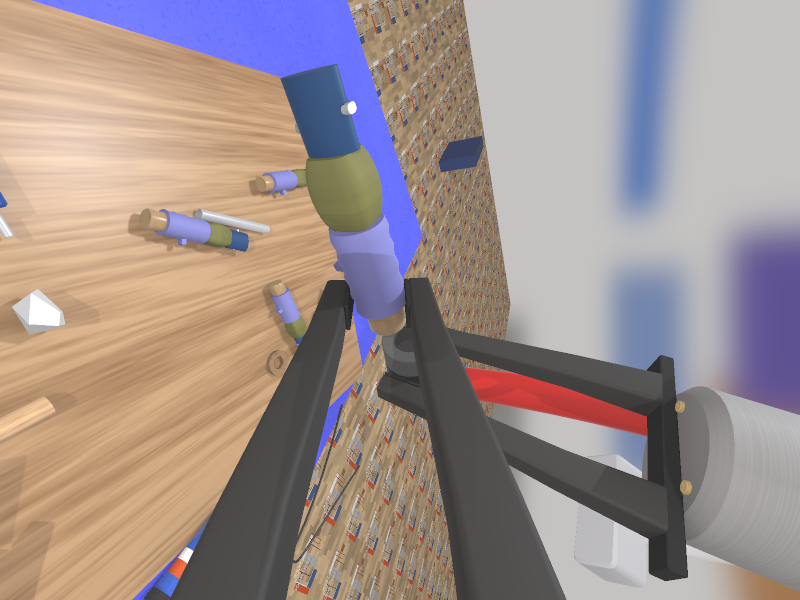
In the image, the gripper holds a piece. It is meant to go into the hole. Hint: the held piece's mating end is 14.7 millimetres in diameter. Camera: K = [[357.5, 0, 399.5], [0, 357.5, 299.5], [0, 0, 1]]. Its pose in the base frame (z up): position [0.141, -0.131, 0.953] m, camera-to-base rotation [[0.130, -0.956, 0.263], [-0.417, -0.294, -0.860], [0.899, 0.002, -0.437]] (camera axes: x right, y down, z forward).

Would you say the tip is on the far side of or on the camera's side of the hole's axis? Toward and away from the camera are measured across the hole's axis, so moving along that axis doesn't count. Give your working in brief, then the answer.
Tip at (388, 323), hole at (409, 338)
Gap along the axis ≈ 26.5 mm
Pushed straight in, it lands at (394, 360)
Its miss has a component of 19.8 px towards the camera
Scale that way ≈ 1.78 px/mm
Offset = 19.8 / 1.78 = 11.1 mm
Answer: Camera's side
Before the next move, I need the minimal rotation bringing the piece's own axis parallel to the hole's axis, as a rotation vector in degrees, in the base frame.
[8, -6, 6]
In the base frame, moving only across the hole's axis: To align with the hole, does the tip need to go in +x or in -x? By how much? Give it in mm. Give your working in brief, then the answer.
Move right ≈ 8.1 mm, along [0.26, -0.39, 0.89]
Move away from the camera ≈ 11.1 mm, along [0.86, -0.33, -0.39]
x: 8.1 × 0.26 + 11.1 × 0.86 = 11.7 mm
Answer: +x, 11.7 mm
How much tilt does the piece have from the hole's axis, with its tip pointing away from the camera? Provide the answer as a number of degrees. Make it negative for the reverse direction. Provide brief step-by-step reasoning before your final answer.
If it were straight, the piece would be seen about 40° from end-on
It's seen about 50° from end-on
Its tail end leans 50 - 40 = 10° away from the camera, so its tip points towards the camera
Answer: -10
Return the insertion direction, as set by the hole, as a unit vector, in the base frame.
[-0.45, -0.86, -0.25]
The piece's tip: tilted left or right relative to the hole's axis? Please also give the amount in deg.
Right, 7°
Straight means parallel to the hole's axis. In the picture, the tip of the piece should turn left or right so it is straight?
left
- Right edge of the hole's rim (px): (425, 336)
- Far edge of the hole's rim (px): (407, 325)
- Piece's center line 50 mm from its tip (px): (351, 207)
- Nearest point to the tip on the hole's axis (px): (405, 300)
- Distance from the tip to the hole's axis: 13.7 mm
